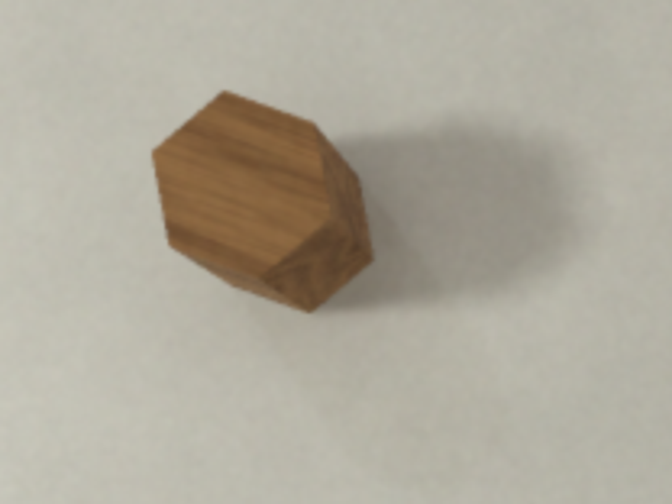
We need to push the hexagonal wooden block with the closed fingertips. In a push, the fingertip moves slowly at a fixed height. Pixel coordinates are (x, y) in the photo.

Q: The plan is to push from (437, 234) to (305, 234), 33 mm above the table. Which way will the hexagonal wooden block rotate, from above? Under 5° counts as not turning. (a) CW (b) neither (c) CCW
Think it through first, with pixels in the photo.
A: In the photo, it goes mostly left.
The center of mass is at (269, 209). Projected to the push's height, it's at (256, 197).
The push's line passes below the center of mass.
Pushing left, below the center of mass, turns it clockwise.
Answer: a
